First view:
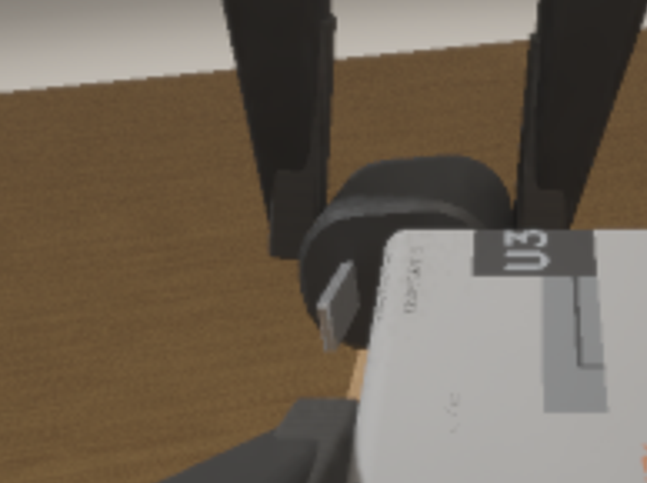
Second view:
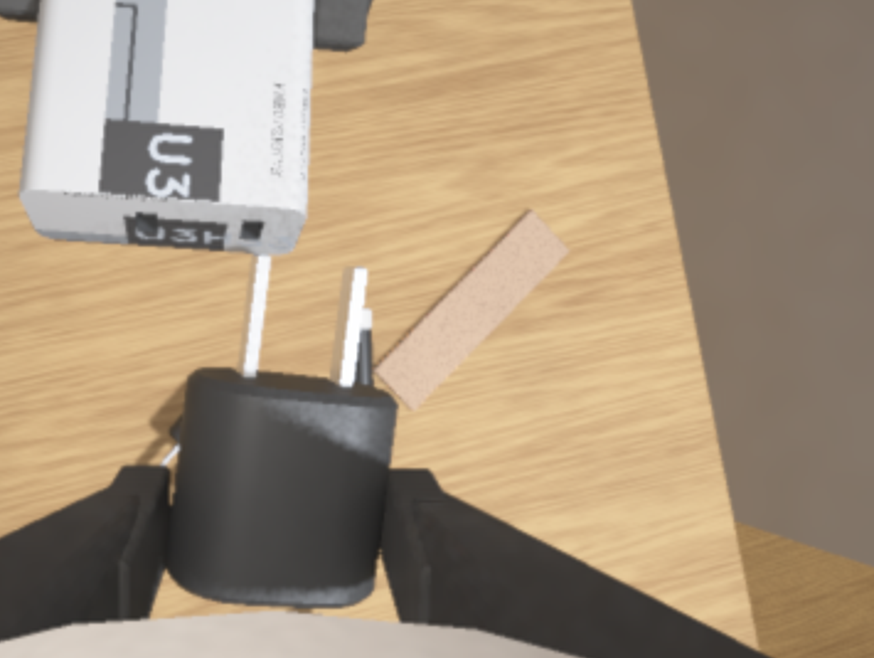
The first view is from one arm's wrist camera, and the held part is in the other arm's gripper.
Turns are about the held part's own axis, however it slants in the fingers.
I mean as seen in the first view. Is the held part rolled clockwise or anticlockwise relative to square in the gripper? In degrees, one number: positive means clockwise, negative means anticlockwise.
-11

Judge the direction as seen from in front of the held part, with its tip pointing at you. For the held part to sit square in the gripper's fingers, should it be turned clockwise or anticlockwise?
clockwise

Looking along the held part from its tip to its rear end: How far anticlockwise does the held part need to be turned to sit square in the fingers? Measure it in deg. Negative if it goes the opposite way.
-11
